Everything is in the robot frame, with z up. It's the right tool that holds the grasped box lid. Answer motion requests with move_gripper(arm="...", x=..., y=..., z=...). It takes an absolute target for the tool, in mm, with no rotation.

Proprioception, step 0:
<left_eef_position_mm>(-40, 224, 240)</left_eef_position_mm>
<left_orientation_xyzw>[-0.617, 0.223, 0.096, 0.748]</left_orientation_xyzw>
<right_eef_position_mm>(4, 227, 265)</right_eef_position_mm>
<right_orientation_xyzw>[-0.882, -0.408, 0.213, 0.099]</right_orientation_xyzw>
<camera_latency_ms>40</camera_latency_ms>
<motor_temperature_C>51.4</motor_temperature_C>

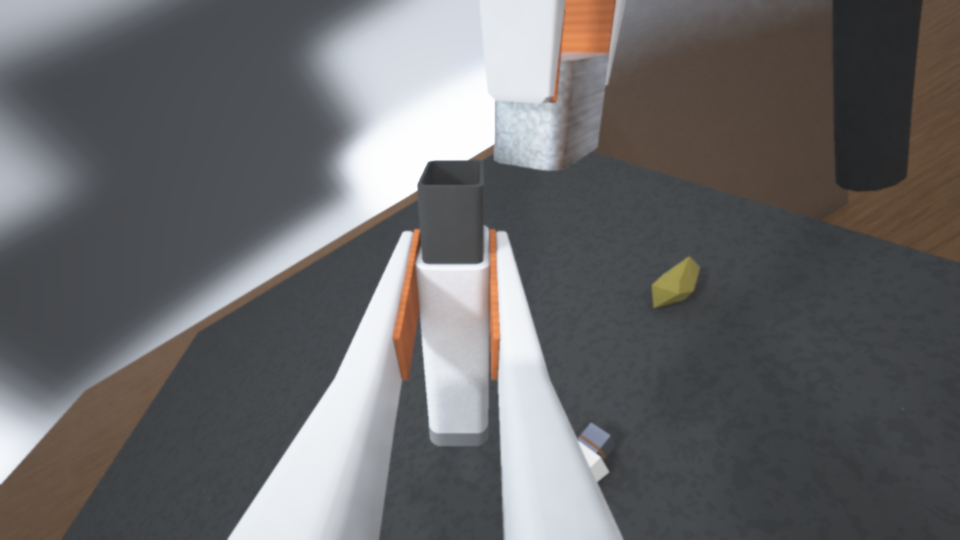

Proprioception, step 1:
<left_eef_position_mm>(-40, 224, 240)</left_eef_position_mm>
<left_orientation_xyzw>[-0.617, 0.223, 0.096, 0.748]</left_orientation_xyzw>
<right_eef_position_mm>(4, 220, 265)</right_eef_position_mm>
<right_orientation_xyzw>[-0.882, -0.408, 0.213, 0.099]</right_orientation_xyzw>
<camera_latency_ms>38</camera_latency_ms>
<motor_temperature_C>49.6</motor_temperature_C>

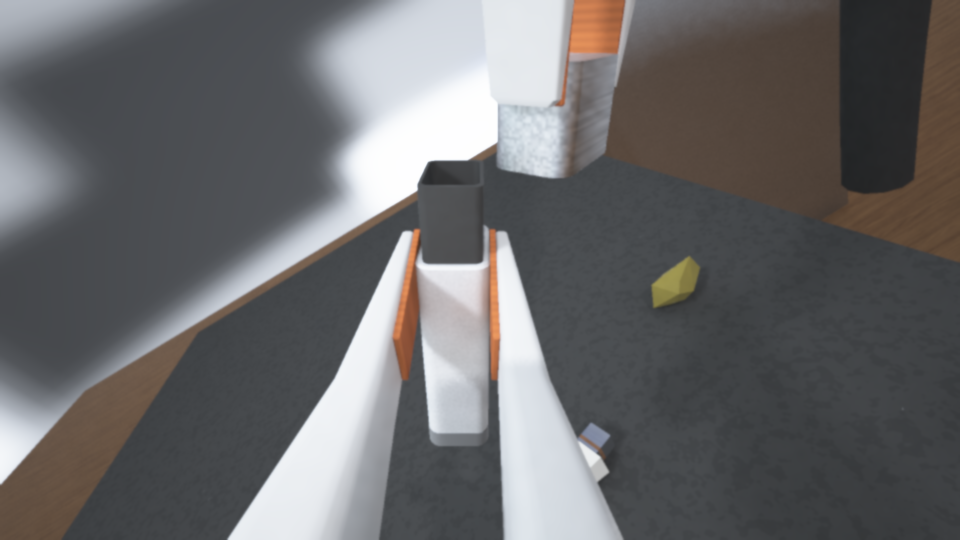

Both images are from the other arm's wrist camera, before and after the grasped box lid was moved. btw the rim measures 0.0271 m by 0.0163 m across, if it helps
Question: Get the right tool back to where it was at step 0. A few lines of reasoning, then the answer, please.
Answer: Now at (4, 220, 265)
Move by (0, 7, 0)
x: 4 + 0 = 4
y: 220 + 7 = 227
z: 265 + 0 = 265
=> move_gripper(arm="right", x=4, y=227, z=265)
